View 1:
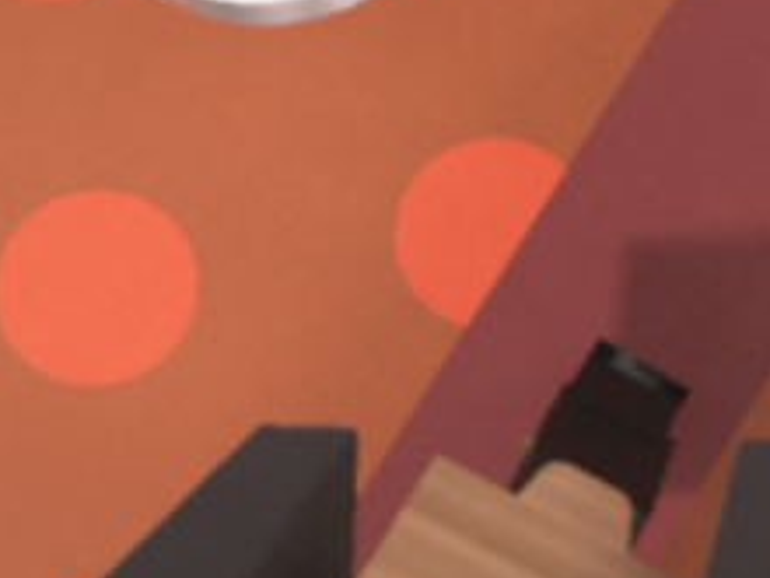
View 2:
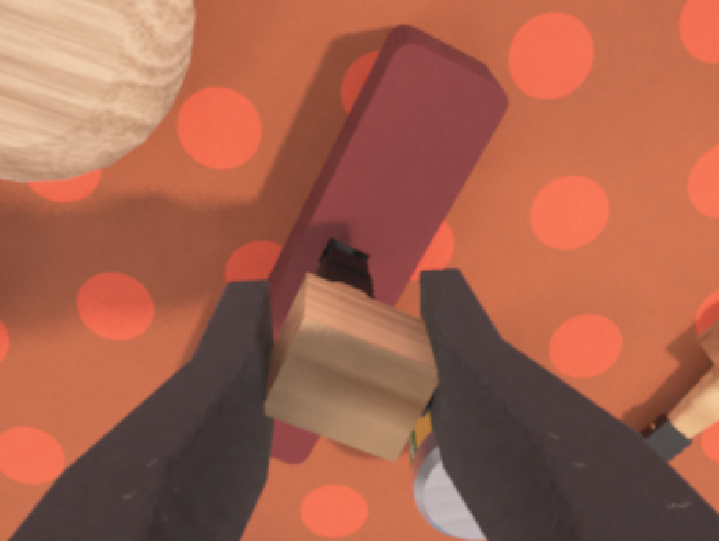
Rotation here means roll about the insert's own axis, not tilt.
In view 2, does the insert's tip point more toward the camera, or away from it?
away

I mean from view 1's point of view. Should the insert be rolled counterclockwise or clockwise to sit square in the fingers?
counterclockwise
